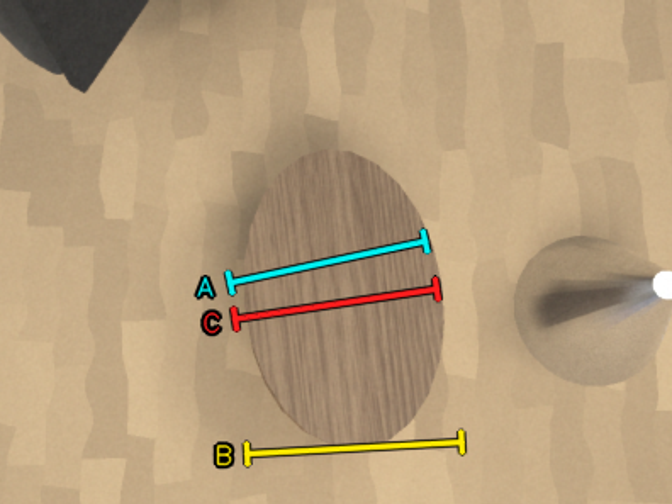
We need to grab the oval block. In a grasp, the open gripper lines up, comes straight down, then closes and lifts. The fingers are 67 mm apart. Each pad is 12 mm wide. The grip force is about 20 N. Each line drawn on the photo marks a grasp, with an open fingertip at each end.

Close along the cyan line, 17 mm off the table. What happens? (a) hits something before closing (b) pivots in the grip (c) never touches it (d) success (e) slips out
d
